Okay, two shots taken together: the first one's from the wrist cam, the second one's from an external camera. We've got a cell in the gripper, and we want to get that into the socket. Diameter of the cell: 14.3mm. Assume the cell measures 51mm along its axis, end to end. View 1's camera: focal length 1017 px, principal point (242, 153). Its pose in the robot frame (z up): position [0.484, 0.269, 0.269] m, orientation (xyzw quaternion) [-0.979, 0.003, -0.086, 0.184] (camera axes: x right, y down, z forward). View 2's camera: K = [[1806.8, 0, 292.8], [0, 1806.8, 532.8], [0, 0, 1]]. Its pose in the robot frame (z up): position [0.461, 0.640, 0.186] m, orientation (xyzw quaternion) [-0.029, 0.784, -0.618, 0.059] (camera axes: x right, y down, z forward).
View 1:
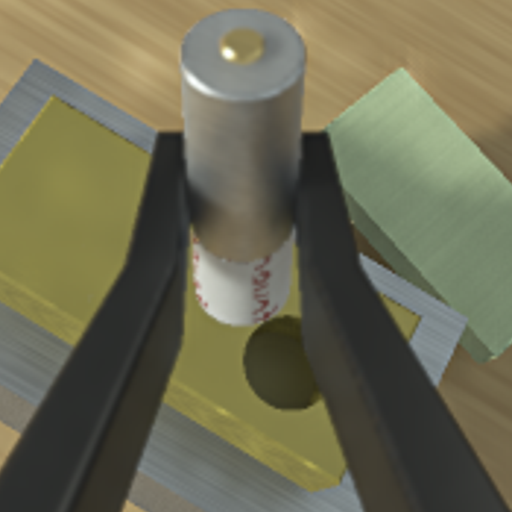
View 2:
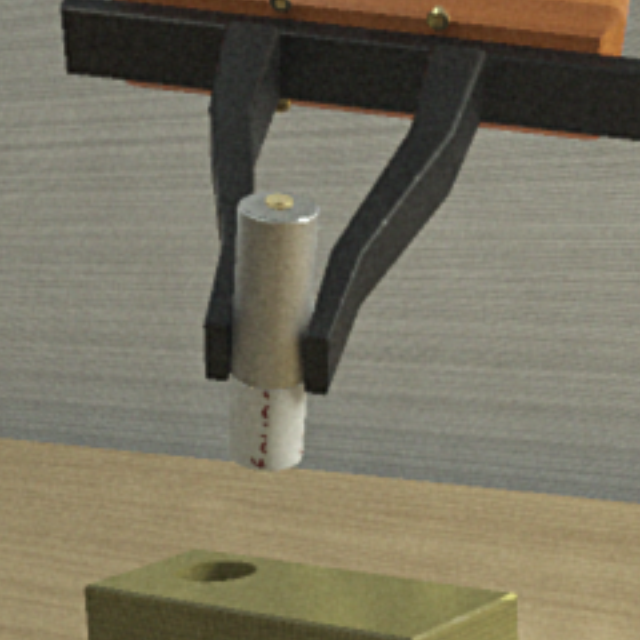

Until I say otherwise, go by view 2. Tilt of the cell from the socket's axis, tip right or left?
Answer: Left
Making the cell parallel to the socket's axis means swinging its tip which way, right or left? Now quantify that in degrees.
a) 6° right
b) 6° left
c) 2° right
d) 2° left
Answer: a
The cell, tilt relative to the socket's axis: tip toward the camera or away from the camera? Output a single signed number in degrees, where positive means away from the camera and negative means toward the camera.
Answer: 19
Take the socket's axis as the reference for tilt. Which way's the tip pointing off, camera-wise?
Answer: Away from the camera.
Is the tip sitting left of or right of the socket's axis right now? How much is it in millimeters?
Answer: Right, 10.8 mm
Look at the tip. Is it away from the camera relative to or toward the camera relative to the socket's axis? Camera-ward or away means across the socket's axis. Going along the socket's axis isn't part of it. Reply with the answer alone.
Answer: Toward
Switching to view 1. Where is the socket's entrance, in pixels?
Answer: (289, 362)
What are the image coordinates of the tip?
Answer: (242, 284)
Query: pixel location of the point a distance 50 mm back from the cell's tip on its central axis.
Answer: (242, 49)
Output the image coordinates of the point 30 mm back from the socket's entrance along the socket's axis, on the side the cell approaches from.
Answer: (333, 326)
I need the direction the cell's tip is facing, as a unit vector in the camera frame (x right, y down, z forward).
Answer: [0.00, 0.63, 0.78]
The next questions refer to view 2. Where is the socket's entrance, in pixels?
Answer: (216, 571)
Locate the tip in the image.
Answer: (264, 454)
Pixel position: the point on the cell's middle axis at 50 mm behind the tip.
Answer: (278, 205)
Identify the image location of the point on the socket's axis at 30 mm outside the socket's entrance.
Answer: (205, 421)
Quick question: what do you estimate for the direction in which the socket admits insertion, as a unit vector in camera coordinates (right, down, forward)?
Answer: [0.06, 0.97, 0.23]
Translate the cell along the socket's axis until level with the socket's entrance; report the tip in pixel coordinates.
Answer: (271, 579)
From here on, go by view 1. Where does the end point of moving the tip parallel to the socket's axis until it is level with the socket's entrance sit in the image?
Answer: (218, 319)
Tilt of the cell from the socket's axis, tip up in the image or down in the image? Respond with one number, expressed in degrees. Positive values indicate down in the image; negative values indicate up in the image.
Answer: 17
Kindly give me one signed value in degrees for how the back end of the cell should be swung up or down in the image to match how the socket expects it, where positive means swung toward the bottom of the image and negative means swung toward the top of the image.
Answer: +17°
